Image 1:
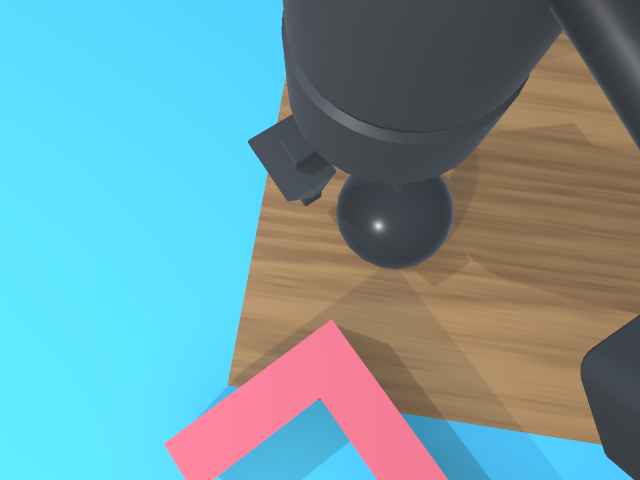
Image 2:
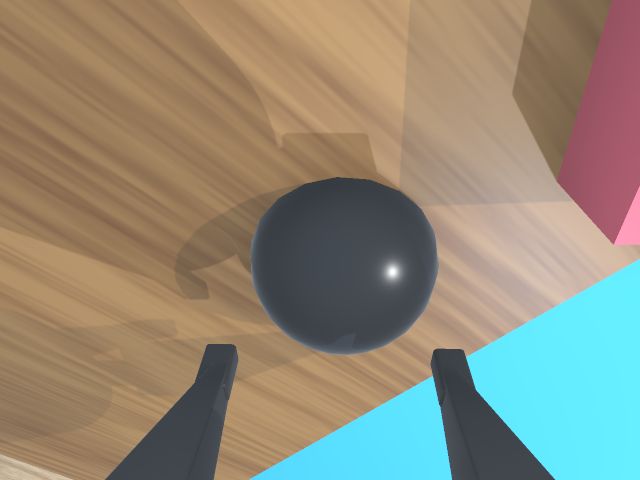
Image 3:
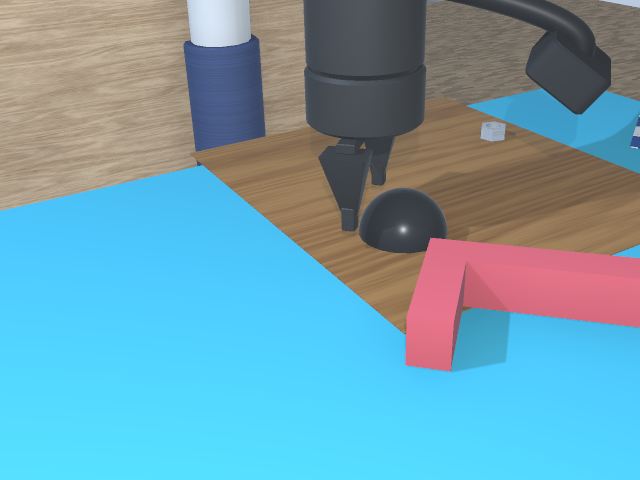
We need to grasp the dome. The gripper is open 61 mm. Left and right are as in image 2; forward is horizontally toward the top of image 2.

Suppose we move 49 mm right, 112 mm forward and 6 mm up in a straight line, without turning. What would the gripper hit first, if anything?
The dome
